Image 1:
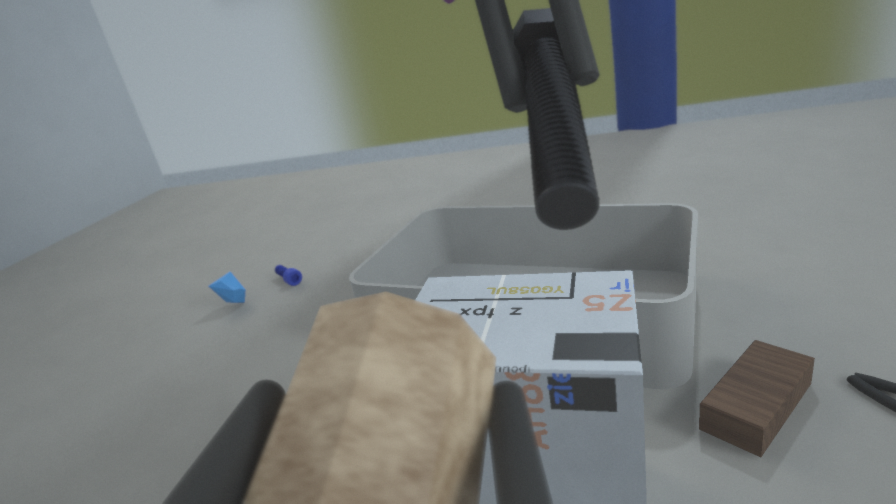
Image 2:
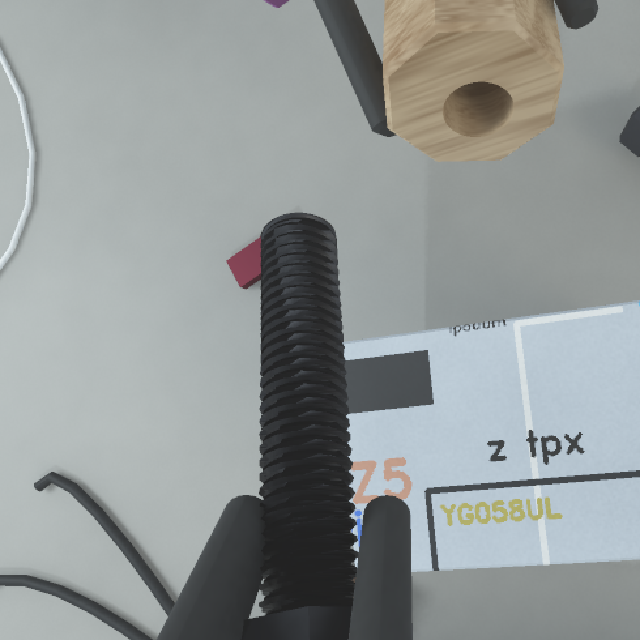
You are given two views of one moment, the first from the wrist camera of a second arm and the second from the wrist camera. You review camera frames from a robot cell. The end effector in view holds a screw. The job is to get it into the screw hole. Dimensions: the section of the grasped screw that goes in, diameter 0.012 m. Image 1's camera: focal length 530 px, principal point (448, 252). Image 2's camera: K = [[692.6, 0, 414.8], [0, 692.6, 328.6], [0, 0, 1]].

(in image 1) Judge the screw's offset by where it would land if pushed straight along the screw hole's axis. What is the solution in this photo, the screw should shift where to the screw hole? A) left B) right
A
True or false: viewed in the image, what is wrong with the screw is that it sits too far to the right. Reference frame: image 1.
True
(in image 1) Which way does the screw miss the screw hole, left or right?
right
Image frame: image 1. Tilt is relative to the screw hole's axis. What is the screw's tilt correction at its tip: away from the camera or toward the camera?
The tip needs 2° away from the camera.
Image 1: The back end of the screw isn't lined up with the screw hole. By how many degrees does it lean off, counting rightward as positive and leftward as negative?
-6°
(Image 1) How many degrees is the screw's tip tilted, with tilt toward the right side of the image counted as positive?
6°
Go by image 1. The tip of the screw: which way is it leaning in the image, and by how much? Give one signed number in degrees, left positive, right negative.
-6°
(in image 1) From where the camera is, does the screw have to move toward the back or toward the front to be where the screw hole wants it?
back
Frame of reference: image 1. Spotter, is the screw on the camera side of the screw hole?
Yes
